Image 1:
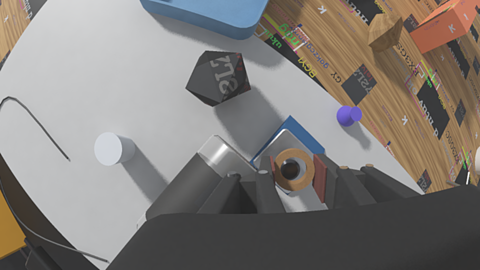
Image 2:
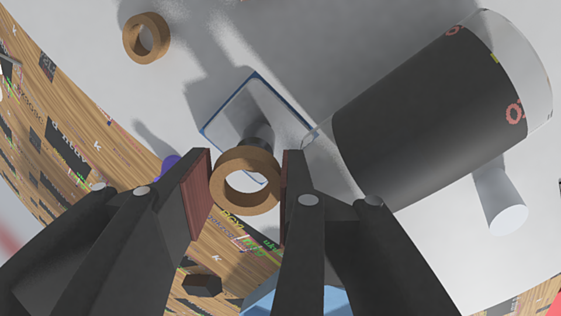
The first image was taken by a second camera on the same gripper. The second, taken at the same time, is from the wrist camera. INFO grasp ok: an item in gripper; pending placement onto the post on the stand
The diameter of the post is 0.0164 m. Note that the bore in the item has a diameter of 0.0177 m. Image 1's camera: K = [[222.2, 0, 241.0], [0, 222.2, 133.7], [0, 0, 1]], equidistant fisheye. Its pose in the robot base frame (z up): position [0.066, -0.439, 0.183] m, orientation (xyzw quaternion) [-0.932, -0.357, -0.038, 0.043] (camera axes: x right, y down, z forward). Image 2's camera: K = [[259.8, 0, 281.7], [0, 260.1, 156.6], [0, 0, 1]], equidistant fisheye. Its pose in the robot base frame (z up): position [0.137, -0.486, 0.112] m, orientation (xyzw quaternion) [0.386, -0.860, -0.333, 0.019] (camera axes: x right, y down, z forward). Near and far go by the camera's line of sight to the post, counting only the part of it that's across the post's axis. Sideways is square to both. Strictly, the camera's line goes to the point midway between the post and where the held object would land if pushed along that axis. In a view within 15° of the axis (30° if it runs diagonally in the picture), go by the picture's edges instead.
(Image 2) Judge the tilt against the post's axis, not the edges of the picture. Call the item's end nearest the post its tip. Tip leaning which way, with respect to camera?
Toward the camera.

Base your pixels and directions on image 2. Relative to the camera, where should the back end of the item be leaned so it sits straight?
Toward the camera

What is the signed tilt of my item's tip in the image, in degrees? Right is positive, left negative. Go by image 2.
-6°

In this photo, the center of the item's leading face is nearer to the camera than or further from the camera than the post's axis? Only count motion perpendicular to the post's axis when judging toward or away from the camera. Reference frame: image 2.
Further

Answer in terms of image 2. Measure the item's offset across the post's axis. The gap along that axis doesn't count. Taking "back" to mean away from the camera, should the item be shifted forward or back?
forward
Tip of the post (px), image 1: (289, 170)
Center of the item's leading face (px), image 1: (293, 168)
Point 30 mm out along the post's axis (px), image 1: (295, 187)
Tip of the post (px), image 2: (253, 157)
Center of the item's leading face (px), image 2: (247, 175)
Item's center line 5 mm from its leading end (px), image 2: (246, 183)
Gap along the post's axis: 7.2 mm
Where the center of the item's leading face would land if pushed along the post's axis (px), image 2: (249, 166)
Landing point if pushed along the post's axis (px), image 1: (291, 164)
